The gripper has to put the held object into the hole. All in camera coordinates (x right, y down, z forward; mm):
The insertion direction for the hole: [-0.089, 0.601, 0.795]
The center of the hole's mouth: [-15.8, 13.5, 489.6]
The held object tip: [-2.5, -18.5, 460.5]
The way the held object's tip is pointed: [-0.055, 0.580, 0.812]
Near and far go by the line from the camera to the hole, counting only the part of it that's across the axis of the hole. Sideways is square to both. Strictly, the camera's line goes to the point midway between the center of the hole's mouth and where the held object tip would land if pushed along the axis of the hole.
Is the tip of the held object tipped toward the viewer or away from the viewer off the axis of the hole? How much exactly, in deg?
Away, 2°
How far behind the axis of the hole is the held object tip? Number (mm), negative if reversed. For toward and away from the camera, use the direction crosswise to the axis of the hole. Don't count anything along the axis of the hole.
9
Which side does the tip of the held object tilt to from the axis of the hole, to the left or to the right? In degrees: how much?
Right, 2°
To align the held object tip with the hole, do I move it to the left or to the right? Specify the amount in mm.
Left, 9 mm
